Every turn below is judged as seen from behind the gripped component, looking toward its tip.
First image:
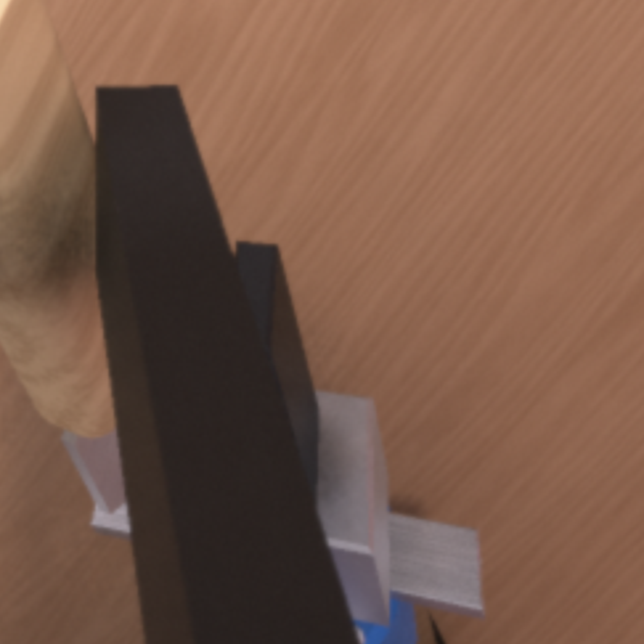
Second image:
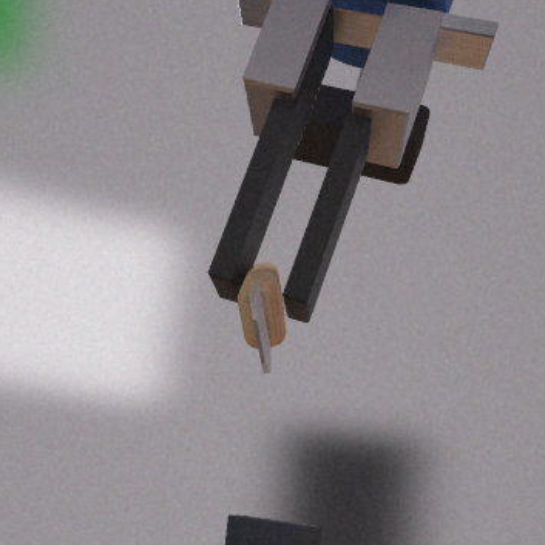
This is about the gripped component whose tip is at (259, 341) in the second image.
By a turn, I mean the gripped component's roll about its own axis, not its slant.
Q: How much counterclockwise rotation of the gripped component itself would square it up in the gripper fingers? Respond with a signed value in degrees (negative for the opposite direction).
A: +25
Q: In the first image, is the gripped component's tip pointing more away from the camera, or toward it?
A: Away
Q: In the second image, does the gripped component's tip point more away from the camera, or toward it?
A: Toward
